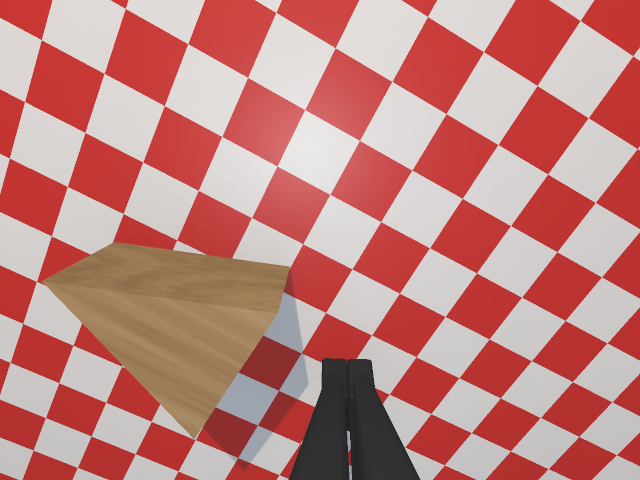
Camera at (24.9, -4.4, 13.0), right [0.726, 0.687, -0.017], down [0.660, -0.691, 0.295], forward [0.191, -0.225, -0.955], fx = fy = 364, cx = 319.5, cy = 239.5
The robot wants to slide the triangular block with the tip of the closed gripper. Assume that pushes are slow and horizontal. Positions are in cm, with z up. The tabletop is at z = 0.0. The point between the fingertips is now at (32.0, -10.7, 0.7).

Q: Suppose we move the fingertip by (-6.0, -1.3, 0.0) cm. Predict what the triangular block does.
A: It slides along with almost no turn.

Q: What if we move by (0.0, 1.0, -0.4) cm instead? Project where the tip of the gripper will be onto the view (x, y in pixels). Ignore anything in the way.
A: (363, 354)

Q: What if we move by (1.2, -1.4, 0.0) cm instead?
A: (343, 414)

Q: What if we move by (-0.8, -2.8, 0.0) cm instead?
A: (282, 406)

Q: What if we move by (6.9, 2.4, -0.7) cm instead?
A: (496, 425)
